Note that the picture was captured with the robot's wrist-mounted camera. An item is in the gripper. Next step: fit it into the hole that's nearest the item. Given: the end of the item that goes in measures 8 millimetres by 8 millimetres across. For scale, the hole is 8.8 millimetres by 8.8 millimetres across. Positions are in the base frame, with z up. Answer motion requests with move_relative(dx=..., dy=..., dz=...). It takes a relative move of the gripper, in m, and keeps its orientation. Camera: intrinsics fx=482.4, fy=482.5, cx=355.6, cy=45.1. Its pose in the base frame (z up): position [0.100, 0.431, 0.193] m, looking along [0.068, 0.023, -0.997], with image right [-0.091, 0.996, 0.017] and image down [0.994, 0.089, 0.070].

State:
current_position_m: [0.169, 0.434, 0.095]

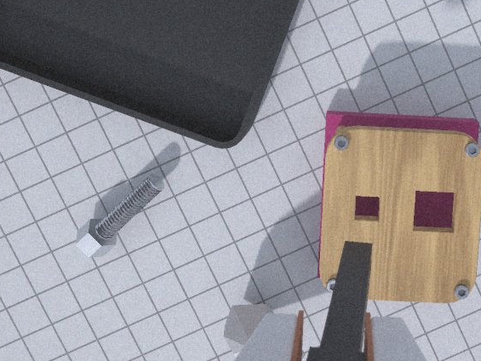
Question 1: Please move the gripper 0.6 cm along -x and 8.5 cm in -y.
move_relative(dx=-0.006, dy=-0.085, dz=0.000)
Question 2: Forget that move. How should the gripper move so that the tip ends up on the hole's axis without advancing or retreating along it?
move_relative(dx=0.000, dy=0.004, dz=0.000)
